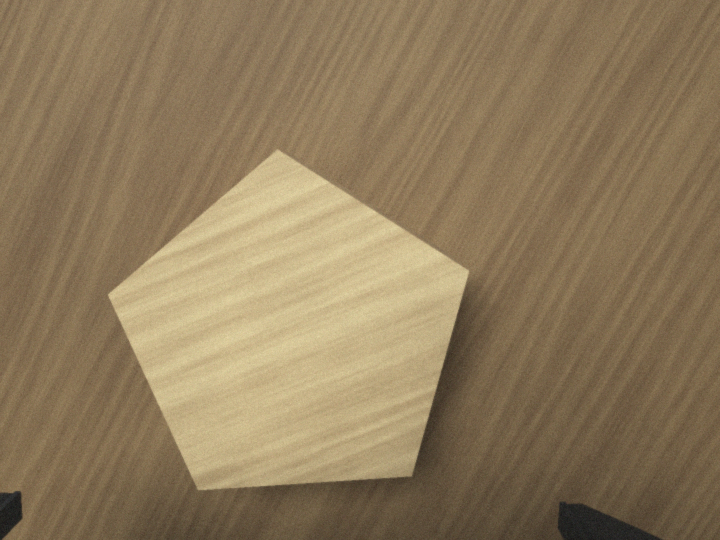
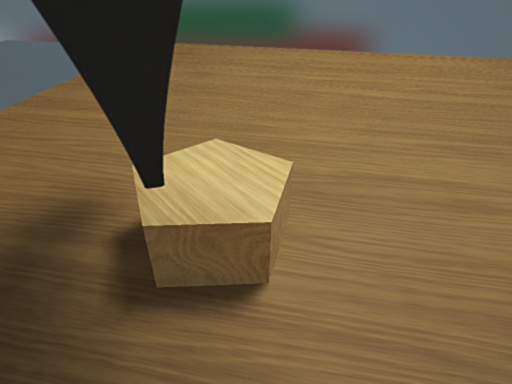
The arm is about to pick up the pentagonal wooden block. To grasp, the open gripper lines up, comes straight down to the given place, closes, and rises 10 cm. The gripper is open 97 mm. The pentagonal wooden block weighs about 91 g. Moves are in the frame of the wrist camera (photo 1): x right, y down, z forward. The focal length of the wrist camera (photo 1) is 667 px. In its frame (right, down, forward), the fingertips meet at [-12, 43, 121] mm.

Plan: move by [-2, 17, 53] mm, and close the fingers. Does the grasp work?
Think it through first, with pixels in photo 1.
Open fingertips: [117, 499] and [488, 506]
Their height above the table: 18 mm
Way in: clear.
Between the pads: nothing. They close 9 mm to the side of it.
Answer: No.
